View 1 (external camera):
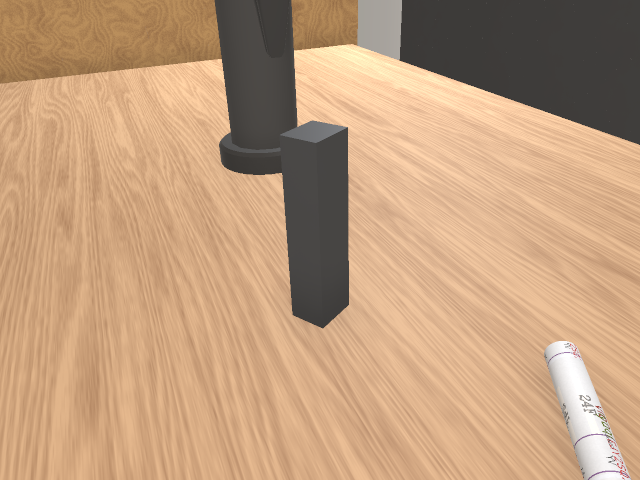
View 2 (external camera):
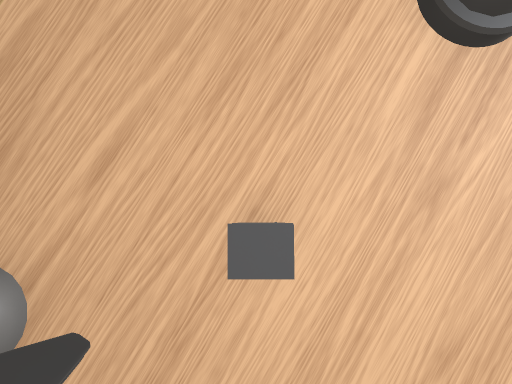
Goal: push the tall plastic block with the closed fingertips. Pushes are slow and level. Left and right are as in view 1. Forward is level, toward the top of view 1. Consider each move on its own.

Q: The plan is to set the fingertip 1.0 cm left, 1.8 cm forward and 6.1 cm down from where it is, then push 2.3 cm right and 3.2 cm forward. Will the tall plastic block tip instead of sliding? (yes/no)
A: yes

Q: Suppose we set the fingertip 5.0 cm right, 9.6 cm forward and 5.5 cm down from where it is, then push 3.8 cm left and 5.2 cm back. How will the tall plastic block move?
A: It starts to tip over.
